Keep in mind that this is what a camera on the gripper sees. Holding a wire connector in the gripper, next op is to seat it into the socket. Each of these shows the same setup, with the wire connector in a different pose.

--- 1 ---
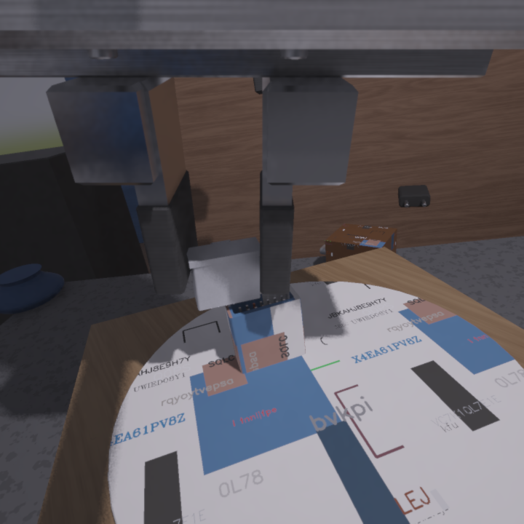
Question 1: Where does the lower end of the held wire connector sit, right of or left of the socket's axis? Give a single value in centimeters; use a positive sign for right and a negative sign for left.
-1.08
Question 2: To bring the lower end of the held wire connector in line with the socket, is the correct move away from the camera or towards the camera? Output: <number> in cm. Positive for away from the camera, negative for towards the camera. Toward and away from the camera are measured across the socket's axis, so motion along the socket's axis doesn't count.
0.00
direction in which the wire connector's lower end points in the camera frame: [0.00, 0.82, 0.57]

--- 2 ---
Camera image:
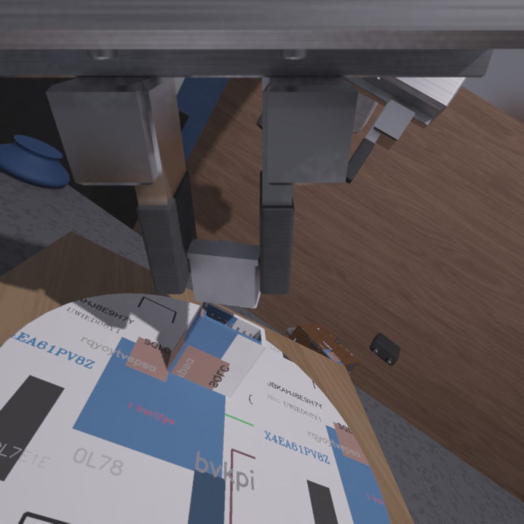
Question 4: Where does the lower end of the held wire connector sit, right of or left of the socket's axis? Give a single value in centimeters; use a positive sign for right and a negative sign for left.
-0.64
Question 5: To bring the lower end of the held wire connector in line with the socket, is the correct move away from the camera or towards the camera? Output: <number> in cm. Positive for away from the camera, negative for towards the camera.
-0.10
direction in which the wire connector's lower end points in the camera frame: [0.00, 0.82, 0.57]

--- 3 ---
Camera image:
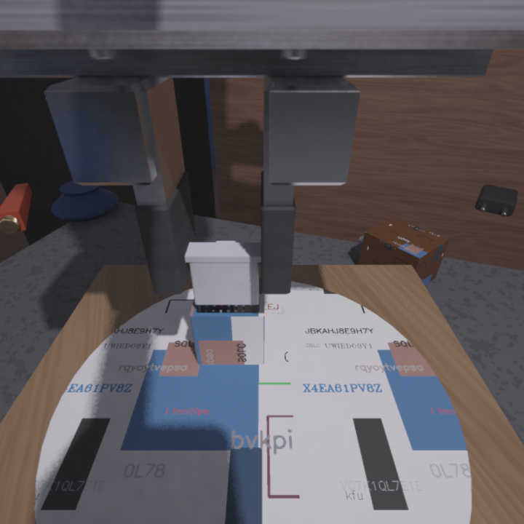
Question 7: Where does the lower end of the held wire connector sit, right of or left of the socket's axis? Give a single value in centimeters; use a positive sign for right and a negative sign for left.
0.00
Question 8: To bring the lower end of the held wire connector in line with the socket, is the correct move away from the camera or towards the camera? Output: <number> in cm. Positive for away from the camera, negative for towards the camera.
0.00
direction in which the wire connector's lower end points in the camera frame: [0.00, 0.82, 0.57]

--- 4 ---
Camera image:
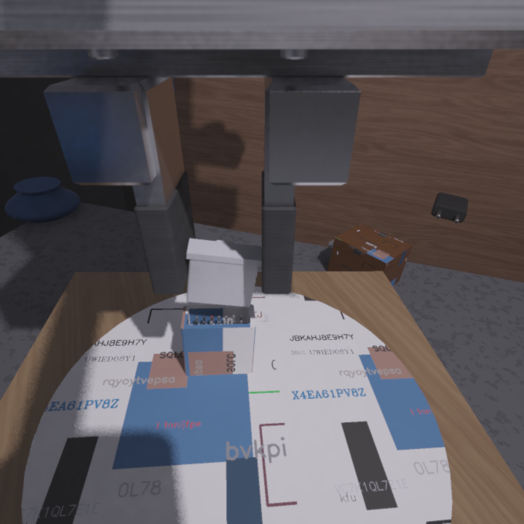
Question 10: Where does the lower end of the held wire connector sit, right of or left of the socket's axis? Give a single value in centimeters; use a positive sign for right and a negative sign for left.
0.01
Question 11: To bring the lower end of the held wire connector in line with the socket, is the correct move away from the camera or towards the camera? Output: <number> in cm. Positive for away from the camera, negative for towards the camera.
-0.18
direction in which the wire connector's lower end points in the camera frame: [-0.17, 0.81, 0.56]
